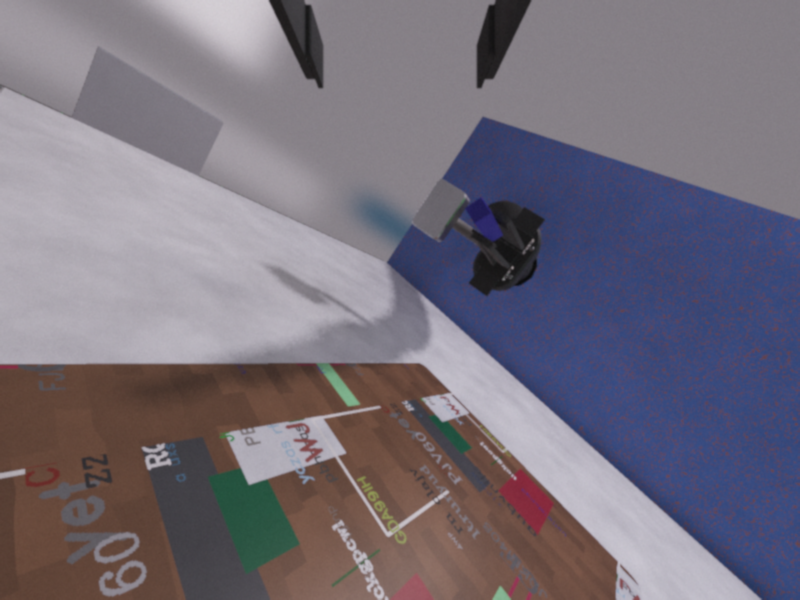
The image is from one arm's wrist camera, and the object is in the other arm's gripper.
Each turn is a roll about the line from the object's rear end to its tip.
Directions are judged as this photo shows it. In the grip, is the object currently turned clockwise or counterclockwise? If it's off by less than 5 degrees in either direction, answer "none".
clockwise
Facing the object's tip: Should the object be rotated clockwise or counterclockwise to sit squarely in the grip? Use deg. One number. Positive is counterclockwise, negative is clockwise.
23
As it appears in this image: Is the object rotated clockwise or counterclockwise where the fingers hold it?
clockwise
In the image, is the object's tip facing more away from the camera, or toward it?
toward
